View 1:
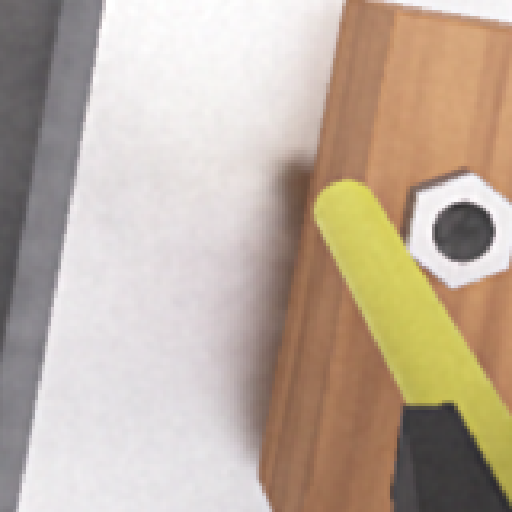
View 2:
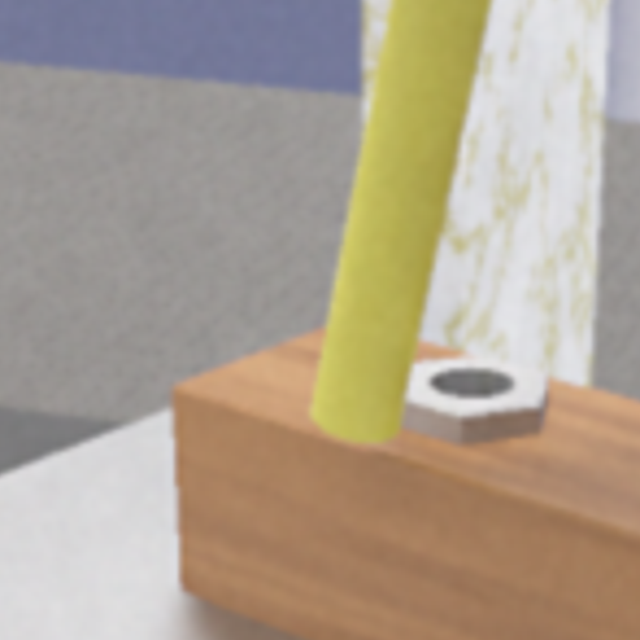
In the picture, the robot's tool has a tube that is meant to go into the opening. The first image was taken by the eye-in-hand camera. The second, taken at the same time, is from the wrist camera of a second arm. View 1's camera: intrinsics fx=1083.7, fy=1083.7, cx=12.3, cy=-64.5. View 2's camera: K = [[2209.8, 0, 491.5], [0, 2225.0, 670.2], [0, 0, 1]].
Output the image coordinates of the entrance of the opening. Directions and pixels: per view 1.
(463, 232)
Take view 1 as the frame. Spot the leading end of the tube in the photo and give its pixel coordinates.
(345, 209)
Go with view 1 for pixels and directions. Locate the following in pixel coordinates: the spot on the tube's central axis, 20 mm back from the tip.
(385, 280)
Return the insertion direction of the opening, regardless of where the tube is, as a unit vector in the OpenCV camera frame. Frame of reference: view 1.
[0.00, -0.05, 1.00]
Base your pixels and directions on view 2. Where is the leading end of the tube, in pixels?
(355, 419)
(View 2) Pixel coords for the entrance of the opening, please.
(472, 382)
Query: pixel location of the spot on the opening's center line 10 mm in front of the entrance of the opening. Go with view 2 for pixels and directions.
(474, 299)
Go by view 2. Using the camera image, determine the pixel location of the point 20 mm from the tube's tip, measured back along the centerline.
(390, 251)
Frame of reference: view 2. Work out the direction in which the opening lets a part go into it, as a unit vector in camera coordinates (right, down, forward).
[-0.03, 0.88, 0.47]
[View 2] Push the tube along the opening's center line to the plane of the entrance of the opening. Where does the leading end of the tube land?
(355, 430)
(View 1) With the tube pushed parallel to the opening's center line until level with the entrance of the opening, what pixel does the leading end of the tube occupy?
(342, 206)
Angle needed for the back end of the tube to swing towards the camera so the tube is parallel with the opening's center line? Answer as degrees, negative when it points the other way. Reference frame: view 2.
-7
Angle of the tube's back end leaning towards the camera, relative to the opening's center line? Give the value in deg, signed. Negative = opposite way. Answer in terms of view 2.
7
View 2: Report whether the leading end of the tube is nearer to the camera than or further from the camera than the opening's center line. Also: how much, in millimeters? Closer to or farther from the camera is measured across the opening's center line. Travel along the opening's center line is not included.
15.1 mm nearer
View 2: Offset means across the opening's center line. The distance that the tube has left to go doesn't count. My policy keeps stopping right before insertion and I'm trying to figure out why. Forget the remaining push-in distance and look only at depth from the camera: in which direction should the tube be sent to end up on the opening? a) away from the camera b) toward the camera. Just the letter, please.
a
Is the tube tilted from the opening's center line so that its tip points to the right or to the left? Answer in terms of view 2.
left
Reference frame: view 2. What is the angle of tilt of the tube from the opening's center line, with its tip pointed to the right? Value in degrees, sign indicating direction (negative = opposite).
-11
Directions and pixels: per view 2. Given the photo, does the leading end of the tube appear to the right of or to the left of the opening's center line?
left
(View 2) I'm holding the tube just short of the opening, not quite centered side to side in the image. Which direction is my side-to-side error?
Leftward.
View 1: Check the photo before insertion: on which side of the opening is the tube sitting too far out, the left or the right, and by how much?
The left, 19.5 mm
